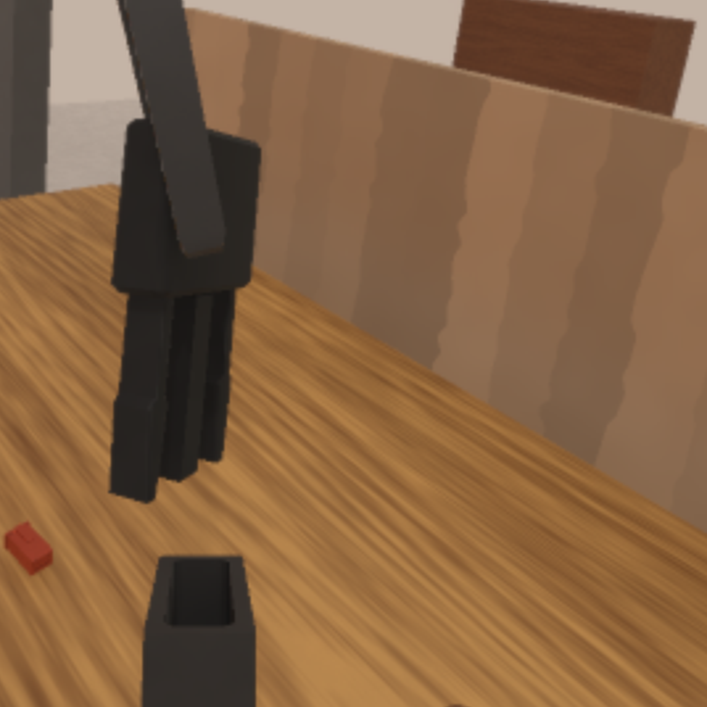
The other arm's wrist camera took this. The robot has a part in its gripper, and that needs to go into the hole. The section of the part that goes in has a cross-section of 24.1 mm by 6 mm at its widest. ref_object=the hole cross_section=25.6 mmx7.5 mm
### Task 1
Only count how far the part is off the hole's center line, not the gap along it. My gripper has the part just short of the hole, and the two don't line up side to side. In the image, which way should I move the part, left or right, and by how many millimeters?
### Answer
Right, 4 mm
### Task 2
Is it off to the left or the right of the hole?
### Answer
left
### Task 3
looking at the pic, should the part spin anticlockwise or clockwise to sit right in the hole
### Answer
anticlockwise
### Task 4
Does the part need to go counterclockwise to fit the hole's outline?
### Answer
Yes
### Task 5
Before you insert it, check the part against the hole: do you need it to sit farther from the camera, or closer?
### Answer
Closer
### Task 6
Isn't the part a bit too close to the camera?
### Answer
No
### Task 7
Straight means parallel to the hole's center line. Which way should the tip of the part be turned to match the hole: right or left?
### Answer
Right
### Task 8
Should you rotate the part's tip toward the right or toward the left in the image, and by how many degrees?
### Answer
Toward the right, 4°
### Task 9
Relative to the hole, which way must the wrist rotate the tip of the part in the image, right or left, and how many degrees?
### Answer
Right, 4 degrees
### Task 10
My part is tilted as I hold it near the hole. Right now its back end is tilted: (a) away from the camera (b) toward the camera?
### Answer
b
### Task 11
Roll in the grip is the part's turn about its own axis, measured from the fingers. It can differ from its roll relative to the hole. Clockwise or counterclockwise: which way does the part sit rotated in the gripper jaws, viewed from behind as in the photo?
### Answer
Clockwise
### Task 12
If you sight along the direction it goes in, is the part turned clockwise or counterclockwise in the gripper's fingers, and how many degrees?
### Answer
Clockwise, 27 degrees
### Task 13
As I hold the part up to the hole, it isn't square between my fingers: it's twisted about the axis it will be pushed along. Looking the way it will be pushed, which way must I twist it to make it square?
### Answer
Counterclockwise
